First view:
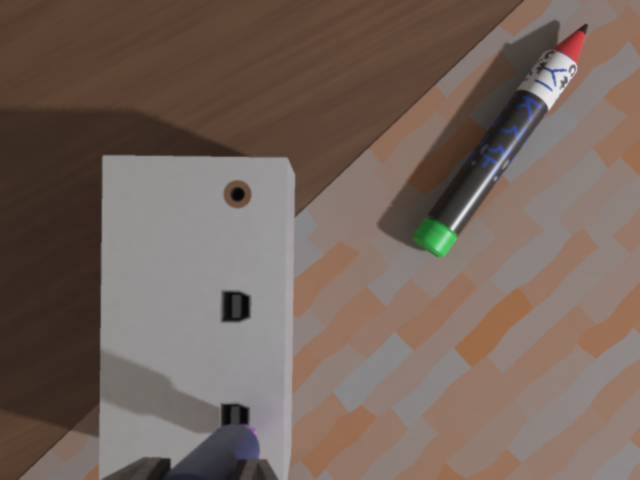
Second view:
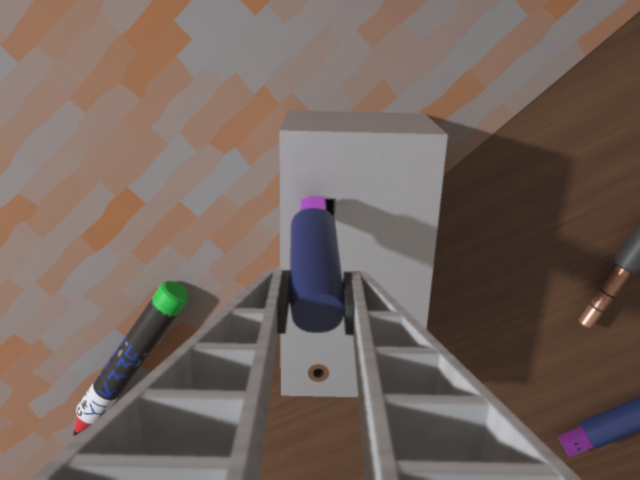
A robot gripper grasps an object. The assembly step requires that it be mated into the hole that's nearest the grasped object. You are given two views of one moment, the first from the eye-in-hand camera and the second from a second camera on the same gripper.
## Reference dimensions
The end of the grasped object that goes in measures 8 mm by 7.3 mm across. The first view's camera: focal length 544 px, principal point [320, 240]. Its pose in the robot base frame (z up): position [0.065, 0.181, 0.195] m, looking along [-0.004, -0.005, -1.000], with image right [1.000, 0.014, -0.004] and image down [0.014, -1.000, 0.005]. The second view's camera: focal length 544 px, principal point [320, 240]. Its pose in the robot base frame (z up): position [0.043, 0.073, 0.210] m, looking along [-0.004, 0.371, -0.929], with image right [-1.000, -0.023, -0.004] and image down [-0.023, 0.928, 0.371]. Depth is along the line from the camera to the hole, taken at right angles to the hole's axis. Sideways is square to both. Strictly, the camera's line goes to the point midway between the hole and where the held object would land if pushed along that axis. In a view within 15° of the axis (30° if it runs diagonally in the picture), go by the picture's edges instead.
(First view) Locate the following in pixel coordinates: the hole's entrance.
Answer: [234, 418]
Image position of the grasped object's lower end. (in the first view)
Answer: [242, 439]
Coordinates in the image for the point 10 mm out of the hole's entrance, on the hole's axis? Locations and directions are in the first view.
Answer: [228, 431]
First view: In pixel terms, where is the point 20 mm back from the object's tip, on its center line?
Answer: [226, 458]
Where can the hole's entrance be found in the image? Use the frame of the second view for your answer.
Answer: [322, 211]
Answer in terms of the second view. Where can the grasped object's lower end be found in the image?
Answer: [312, 207]
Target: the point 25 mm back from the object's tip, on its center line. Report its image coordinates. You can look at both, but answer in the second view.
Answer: [314, 248]
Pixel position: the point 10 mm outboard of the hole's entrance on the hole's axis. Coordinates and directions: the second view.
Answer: [322, 221]
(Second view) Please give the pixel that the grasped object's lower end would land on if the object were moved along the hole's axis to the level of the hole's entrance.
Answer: [312, 200]
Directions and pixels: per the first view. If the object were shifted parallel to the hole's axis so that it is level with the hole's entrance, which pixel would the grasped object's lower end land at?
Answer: [246, 430]
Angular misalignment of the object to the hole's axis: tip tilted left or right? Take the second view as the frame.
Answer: Left
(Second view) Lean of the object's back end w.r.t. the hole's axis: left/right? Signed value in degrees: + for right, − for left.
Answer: 2.5
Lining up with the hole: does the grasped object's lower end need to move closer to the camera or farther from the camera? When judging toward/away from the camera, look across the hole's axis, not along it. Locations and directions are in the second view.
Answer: Farther
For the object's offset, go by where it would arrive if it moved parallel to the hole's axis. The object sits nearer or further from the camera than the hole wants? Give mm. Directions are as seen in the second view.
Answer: Nearer, 3.4 mm.
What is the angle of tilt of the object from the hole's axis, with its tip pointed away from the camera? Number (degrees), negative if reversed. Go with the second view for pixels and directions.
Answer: -8.5
